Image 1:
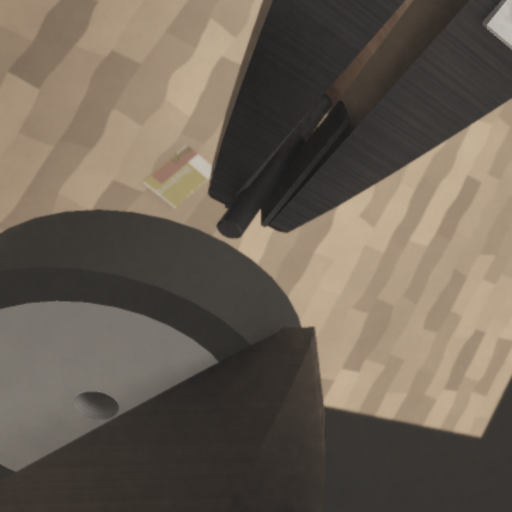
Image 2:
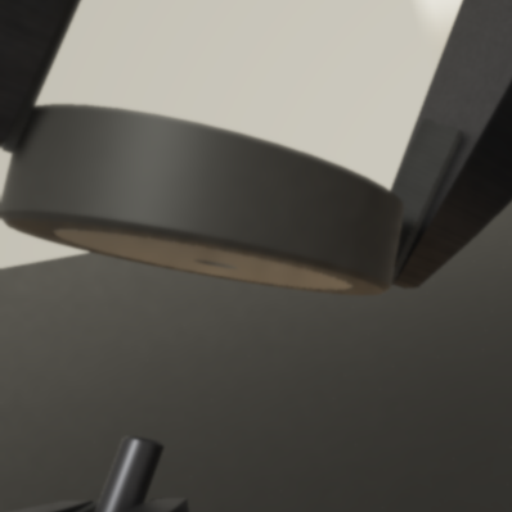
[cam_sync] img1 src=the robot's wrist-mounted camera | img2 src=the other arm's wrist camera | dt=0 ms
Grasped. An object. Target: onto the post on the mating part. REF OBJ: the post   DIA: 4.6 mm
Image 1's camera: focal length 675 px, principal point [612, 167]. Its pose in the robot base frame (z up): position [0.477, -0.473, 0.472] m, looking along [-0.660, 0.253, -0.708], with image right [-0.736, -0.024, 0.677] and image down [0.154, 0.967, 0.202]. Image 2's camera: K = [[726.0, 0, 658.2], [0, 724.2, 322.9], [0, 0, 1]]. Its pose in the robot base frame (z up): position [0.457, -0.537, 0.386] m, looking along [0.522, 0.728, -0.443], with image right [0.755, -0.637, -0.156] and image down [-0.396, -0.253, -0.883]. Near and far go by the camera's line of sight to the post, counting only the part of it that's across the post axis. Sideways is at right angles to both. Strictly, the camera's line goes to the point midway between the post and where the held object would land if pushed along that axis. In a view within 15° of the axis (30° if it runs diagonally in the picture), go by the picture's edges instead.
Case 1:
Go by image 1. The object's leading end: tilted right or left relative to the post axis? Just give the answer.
left

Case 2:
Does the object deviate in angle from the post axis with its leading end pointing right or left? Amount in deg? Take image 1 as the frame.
2 degrees left

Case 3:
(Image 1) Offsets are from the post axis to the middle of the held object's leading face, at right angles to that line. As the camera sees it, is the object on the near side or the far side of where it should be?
the near side

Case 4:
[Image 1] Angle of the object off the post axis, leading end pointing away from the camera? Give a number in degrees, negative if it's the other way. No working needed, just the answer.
+12

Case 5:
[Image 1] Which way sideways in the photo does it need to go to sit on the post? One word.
right

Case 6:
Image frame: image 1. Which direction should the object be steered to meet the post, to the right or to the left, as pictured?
It should be steered to the right.
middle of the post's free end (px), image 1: [228, 230]
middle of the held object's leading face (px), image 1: [142, 336]
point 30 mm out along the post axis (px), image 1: [127, 371]
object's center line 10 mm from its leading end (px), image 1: [108, 387]
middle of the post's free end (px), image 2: [144, 439]
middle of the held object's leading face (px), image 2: [215, 264]
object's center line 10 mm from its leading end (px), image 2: [229, 194]
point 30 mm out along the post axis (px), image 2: [222, 231]
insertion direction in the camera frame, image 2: [-0.14, 0.94, -0.32]
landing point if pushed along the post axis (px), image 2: [151, 439]
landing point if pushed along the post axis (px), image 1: [224, 225]

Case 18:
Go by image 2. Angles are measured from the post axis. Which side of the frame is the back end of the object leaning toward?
Left

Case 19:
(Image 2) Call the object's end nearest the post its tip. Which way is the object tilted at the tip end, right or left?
Right

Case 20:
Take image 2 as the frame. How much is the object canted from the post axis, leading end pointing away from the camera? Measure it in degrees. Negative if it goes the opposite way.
+10

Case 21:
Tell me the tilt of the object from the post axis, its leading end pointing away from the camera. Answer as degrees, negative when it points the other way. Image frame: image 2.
+10
